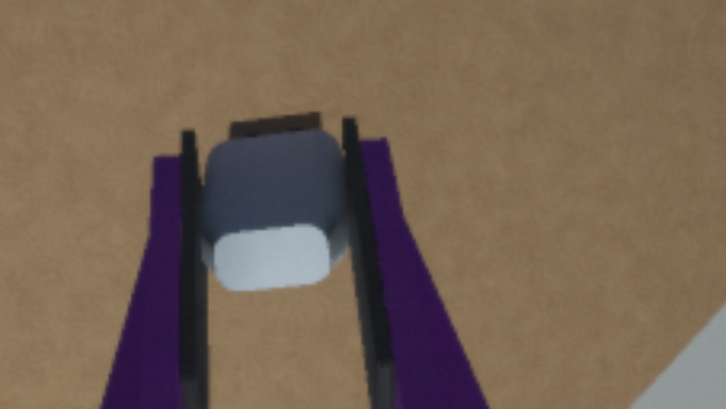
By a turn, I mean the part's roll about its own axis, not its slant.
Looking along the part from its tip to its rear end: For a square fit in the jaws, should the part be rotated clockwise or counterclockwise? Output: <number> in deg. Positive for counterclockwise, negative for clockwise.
4

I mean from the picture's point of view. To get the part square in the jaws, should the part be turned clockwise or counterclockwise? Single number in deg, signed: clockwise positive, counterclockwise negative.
4

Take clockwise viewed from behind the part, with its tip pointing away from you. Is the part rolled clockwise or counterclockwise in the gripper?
Counterclockwise

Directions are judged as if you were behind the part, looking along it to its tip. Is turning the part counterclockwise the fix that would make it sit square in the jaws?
No
